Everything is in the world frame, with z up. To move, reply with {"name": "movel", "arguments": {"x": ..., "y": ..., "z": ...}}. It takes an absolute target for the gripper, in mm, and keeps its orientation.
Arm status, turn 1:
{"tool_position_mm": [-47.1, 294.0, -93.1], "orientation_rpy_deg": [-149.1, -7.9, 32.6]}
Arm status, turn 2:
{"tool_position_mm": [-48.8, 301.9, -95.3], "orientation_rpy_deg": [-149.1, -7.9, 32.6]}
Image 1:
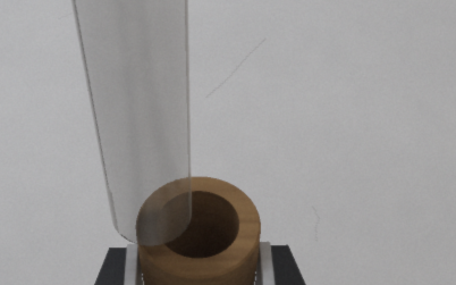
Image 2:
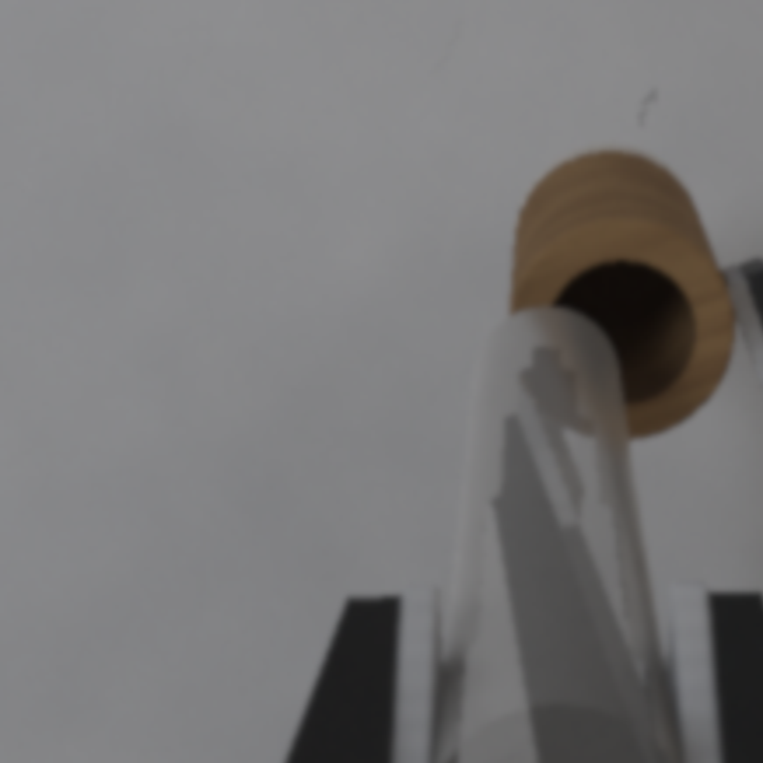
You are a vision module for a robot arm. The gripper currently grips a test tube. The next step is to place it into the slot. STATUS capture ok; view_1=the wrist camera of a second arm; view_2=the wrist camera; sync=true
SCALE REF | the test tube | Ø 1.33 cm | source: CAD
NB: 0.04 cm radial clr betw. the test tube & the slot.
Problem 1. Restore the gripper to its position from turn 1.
{"name": "movel", "arguments": {"x": -47.1, "y": 294.0, "z": -93.1}}
